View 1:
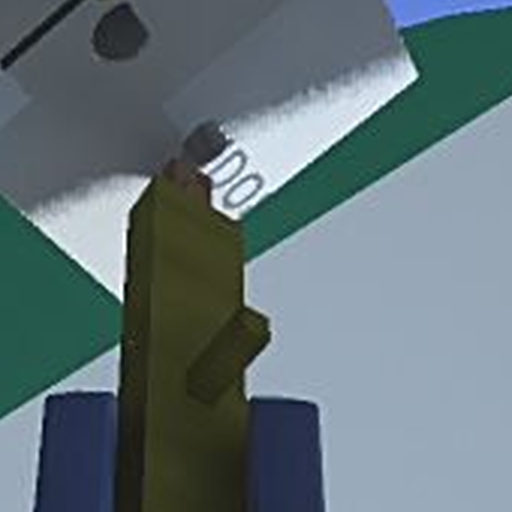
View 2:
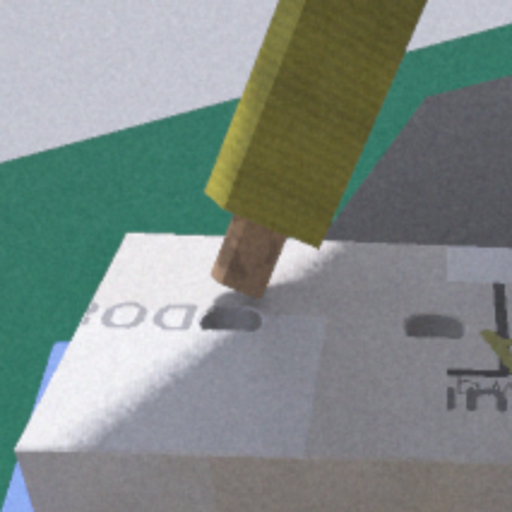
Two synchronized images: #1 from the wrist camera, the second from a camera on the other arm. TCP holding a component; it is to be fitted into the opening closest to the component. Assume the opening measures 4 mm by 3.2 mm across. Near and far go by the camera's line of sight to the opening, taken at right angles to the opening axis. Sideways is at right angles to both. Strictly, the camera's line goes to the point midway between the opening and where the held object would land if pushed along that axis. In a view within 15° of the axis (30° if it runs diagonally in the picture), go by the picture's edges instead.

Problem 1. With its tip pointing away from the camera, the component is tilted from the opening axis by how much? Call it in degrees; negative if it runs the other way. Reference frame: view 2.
-13

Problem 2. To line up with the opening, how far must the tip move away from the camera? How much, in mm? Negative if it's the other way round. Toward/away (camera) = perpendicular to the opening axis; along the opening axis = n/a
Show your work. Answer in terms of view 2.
View 2: tip at (235, 287), opening at (231, 319)
View 1: tip at (186, 177), opening at (208, 144)
Let g be the gap along the axis, d the offset away from view 2's camera, and s the offset to the right in view 2
s ≈ 0.5 mm
In view 2 it looks 2.0 mm out along the axis: 0.88 g + 0.47 d = 2.0
In view 1 it looks -2.5 mm across the axis (right is positive): -0.97 d - 0.25 s = -2.5
Solving: g = 1.0 mm, d = 2.4 mm
So: -2.4

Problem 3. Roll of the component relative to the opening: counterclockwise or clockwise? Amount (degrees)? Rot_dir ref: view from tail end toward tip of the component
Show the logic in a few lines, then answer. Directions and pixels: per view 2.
Across its tip, its midline runs from (211, 277) to (259, 296)
Matched to the opening, that would run from (209, 274) to (261, 299)
So it's rolled about 27° counterclockwise
So: 27° counterclockwise

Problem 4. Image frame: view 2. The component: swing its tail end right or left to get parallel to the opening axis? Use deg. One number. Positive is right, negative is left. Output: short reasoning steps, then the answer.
Tip at (235, 287)
10 mm back along its center line: (296, 138)
If it were straight, that would be at (218, 128)
The difference has a component of 79.1 px right
At about 16.78 px/mm, that's 79.1 / 16.78 = 4.7 mm
Its tail end leans asin(4.7 / 10) = 28° that way, so its tip points left
So: -28
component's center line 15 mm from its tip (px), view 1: (183, 321)
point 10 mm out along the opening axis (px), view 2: (212, 161)
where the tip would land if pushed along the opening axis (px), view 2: (237, 301)
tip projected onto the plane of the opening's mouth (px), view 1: (179, 167)

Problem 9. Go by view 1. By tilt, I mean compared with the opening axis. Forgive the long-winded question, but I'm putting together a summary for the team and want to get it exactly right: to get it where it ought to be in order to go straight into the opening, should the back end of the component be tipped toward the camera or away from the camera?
Away
